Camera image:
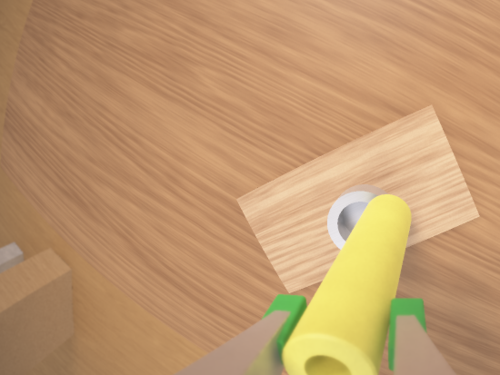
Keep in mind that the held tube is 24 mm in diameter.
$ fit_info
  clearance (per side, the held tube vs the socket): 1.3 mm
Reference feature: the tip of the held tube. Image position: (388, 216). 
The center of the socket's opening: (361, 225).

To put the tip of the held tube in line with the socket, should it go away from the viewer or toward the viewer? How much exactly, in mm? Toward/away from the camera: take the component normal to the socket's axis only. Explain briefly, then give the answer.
Leading end at (388, 216), socket at (361, 225)
Gap along the axis ≈ 8.1 mm
Pushed straight in, it lands at (388, 212)
Its miss has a component of 20.8 px toward the viewer
Scale that way ≈ 1.77 px/mm
Offset = 20.8 / 1.77 = 11.8 mm
=> Away, 11.8 mm

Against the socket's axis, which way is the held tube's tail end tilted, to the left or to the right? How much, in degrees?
Left, 3°

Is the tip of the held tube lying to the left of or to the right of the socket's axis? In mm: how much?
Right, 11.8 mm

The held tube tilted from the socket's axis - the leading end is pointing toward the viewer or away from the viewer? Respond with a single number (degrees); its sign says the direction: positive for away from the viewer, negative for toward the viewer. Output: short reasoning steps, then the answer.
If it were straight, the held tube would be seen about 18° from end-on
It's seen about 22° from end-on
Its tail end leans 22 - 18 = 4° away from the viewer, so its leading end points toward the viewer
=> -4
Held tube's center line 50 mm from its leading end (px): (369, 263)
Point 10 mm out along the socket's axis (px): (359, 231)
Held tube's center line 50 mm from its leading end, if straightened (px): (379, 256)
